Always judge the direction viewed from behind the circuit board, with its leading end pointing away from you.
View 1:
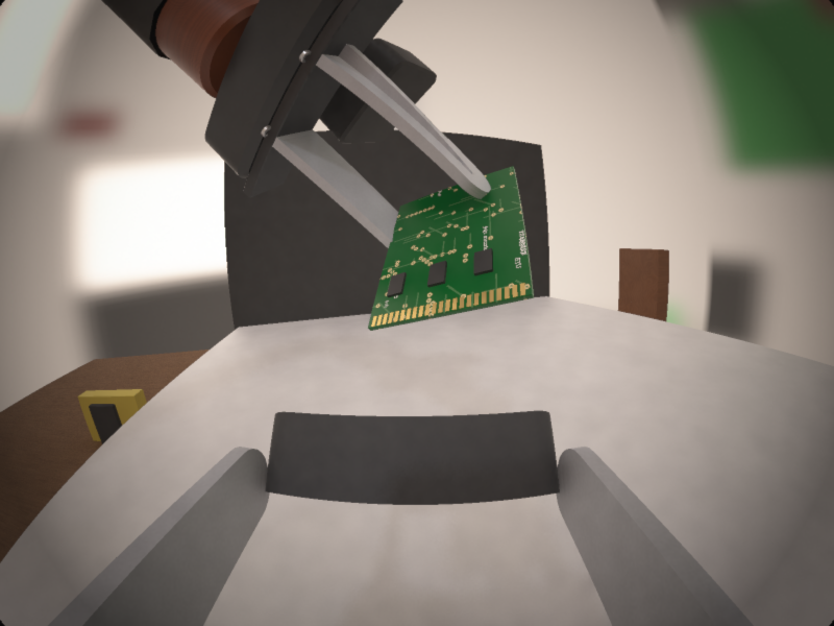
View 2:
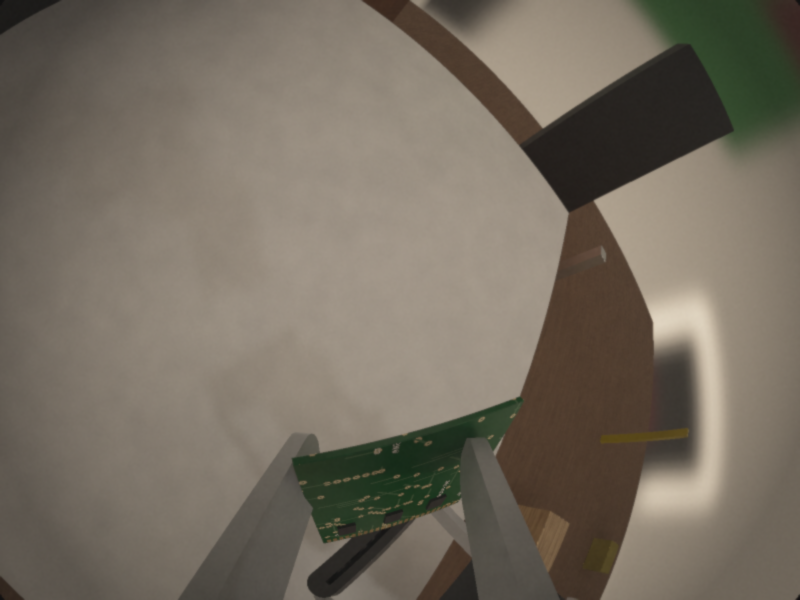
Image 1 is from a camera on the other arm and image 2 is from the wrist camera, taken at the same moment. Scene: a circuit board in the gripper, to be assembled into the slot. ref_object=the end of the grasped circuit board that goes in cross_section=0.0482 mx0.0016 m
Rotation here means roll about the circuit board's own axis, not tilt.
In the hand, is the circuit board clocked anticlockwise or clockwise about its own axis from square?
anticlockwise
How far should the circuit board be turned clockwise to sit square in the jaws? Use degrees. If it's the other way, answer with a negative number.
23
